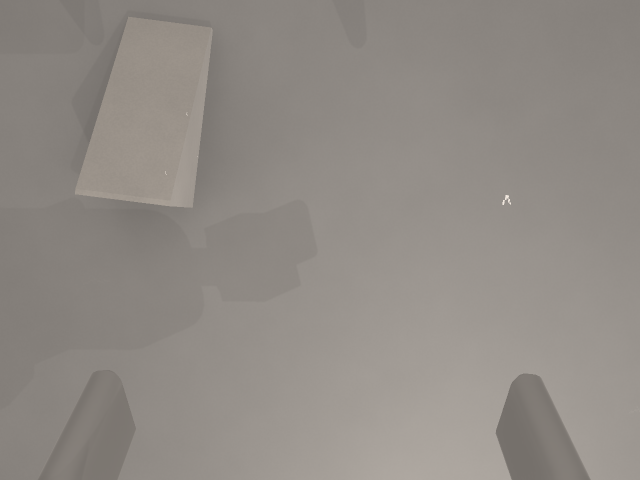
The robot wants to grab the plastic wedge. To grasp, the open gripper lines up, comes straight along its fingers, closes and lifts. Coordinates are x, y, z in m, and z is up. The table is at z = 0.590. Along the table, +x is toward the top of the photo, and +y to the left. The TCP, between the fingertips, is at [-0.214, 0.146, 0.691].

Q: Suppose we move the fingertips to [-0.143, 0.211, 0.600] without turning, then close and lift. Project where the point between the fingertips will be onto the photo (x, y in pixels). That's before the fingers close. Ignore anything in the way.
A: [155, 141]

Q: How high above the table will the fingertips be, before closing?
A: 0.010 m

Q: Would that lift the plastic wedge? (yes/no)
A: yes

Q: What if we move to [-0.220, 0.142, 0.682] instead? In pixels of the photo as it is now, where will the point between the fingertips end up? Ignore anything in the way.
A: [329, 410]

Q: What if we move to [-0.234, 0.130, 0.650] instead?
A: [366, 412]

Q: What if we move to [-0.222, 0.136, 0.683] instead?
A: [356, 421]

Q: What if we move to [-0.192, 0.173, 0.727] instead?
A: [133, 346]
